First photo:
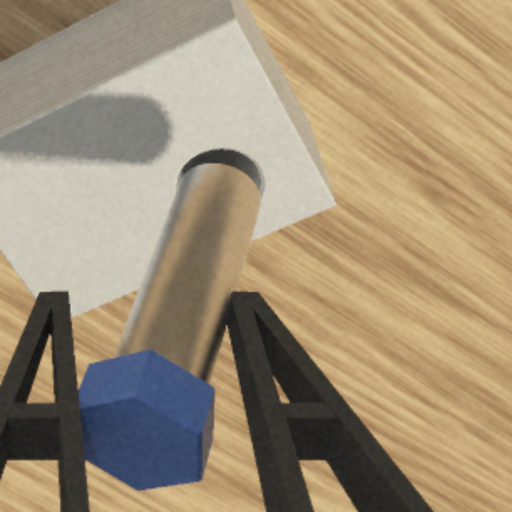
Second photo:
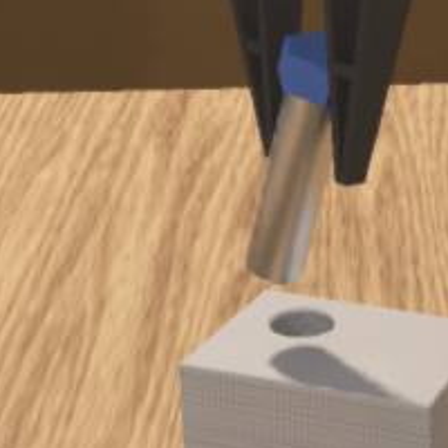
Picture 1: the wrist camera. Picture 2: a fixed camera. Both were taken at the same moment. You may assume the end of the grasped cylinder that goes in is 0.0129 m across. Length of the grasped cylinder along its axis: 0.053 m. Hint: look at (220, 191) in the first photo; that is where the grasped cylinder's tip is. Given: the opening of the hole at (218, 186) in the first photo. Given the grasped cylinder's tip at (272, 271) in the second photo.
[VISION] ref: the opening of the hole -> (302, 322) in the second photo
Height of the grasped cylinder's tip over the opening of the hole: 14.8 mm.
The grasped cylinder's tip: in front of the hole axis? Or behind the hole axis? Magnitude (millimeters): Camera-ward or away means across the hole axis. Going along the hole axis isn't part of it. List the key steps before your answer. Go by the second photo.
The second photo: tip at (272, 271), hole at (302, 322)
The first photo: tip at (220, 191), hole at (218, 186)
Let g be the gap along the axis, d the offset away from the second photo's camera, and s the offset to the right in the second photo
s ≈ -6.0 mm
In the second photo it looks 10.9 mm out along the axis: 0.91 g + 0.42 d = 10.9
In the first photo it looks 0.2 mm across the axis (right is positive): 0.69 d - 0.72 s = 0.2
Solving: g = 14.7 mm, d = -6.0 mm
Answer: in front, 6.0 mm
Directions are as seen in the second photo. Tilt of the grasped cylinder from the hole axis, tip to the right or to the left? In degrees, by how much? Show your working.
Tip at (272, 271)
50 mm back along its center line: (324, 63)
If it were straight, that would be at (264, 43)
The difference has a component of 59.2 px to the right
At about 4.99 px/mm, that's 59.2 / 4.99 = 11.9 mm
Its back end leans asin(11.9 / 50) = 14° that way, so its tip points to the left
Answer: left, 14 degrees
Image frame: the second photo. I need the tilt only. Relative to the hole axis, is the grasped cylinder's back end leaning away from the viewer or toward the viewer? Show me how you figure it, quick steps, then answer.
If it were straight, the grasped cylinder would be seen about 67° from end-on
It's seen about 57° from end-on
Its back end leans 67 - 57 = 10° toward the viewer, so its tip points away from the viewer
Answer: toward
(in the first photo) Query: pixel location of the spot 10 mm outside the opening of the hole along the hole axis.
(224, 219)
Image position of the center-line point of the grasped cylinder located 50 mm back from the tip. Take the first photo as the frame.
(142, 428)
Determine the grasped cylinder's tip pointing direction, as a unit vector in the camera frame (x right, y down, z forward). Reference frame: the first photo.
[0.34, -0.59, 0.73]
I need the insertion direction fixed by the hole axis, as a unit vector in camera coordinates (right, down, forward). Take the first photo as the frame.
[0.07, -0.53, 0.84]
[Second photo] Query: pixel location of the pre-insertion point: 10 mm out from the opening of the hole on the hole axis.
(301, 279)
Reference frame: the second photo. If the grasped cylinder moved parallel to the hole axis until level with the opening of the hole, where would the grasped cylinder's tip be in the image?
(275, 335)
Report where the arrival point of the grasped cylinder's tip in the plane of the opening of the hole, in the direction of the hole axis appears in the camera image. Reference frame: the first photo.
(212, 143)
